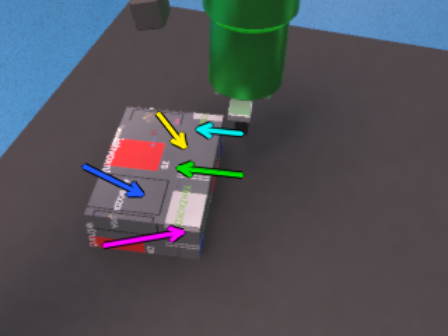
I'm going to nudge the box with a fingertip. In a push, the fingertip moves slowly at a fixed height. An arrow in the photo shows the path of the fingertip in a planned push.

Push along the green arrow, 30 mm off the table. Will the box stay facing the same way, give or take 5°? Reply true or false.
true
